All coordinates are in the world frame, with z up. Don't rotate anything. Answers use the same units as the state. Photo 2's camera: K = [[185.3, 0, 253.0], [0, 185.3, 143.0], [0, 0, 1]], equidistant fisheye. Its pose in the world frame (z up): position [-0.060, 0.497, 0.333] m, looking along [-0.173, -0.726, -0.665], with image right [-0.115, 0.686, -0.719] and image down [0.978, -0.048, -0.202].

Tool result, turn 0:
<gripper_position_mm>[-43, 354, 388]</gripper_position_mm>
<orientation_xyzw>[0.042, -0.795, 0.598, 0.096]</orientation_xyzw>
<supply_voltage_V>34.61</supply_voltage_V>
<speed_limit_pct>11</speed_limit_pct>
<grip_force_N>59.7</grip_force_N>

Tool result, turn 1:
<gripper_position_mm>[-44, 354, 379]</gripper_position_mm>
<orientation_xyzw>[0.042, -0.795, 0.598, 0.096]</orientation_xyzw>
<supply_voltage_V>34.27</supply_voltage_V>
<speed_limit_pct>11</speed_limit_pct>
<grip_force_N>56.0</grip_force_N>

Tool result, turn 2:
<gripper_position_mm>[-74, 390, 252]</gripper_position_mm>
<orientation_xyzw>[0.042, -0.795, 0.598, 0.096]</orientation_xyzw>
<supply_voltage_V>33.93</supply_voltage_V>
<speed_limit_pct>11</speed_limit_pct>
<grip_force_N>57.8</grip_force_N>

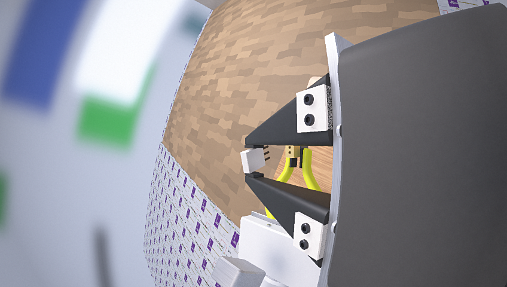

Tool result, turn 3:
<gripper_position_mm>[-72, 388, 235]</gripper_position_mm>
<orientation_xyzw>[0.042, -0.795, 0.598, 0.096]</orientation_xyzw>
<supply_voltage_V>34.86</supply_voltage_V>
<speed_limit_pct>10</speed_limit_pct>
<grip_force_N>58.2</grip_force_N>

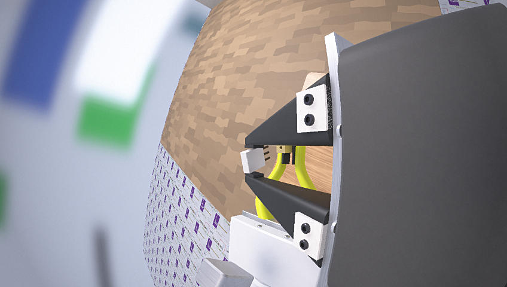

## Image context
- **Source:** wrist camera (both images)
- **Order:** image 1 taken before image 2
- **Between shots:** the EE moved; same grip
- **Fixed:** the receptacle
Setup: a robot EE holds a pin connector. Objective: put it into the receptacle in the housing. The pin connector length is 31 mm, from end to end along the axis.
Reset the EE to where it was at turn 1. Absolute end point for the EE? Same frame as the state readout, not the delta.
[-44, 354, 379]

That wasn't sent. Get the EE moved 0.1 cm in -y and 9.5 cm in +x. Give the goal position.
[23, 387, 235]
